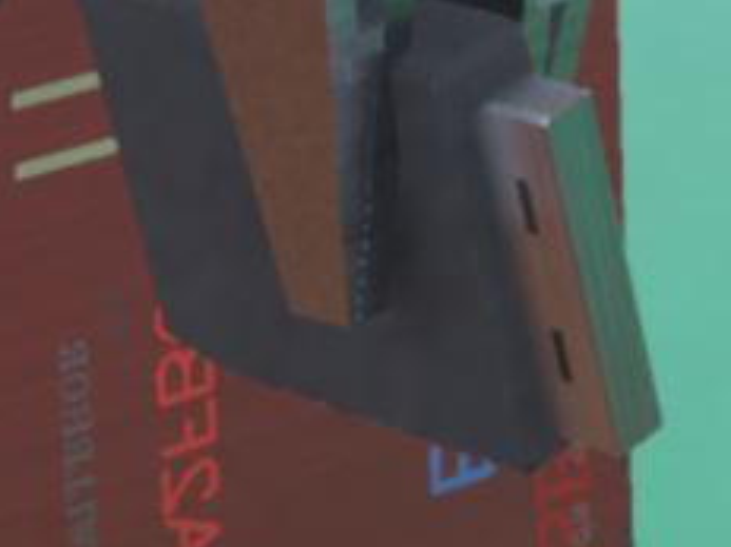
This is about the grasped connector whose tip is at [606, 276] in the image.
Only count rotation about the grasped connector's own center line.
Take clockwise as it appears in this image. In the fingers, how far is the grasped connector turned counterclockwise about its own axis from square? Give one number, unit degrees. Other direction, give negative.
15
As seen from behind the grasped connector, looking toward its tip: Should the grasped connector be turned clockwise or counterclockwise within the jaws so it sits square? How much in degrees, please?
15° counterclockwise
